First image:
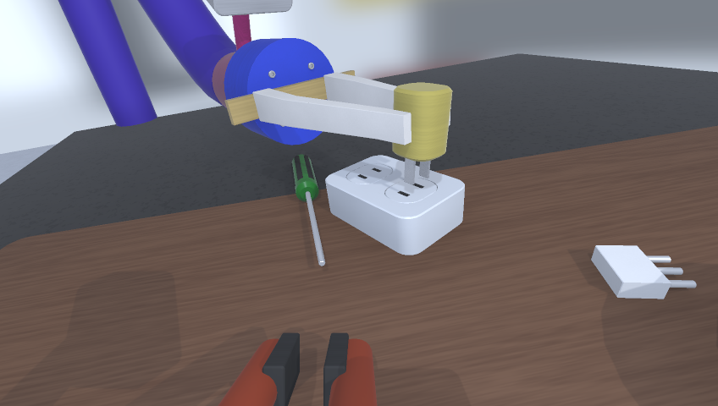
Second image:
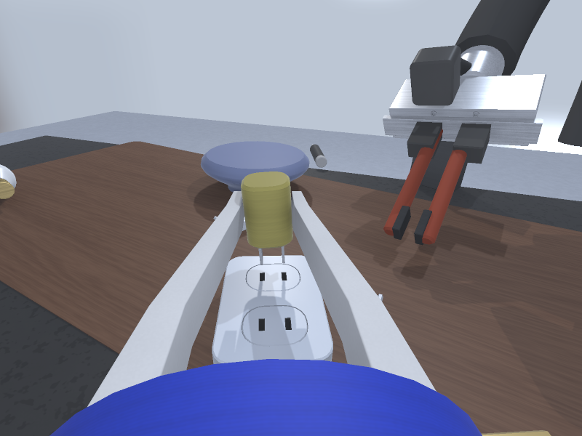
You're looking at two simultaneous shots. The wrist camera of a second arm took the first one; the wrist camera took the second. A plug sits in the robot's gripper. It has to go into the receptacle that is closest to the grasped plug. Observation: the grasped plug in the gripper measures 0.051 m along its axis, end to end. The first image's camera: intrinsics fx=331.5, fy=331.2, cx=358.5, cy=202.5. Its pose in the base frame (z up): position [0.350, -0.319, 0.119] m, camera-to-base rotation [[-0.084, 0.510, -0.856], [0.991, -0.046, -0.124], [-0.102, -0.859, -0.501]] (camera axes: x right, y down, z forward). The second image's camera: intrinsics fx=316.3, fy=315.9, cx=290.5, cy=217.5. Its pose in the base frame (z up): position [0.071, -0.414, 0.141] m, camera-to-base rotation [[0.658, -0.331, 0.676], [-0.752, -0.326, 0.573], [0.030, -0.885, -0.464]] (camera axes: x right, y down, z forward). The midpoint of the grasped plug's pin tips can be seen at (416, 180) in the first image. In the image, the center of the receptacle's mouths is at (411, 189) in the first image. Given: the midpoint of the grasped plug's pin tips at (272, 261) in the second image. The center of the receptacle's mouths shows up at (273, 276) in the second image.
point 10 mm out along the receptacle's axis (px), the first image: (410, 174)
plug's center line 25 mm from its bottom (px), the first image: (419, 137)
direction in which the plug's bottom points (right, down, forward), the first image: [0.02, 0.88, 0.48]
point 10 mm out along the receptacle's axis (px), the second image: (273, 262)
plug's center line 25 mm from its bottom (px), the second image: (269, 223)
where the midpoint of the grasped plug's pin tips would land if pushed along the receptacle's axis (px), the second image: (272, 272)
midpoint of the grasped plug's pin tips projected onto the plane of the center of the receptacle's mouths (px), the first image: (416, 191)

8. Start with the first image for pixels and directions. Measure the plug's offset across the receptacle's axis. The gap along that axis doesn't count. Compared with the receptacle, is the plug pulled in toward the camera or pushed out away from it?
Pulled in

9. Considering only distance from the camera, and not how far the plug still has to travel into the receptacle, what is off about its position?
It is too close to the camera

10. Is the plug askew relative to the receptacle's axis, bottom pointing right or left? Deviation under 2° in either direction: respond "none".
left

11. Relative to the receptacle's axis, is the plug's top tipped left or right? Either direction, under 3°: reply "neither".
right

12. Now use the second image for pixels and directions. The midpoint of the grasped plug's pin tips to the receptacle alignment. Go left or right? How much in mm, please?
0.3 mm right

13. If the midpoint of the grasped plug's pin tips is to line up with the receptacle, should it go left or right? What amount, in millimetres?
0.3 mm right
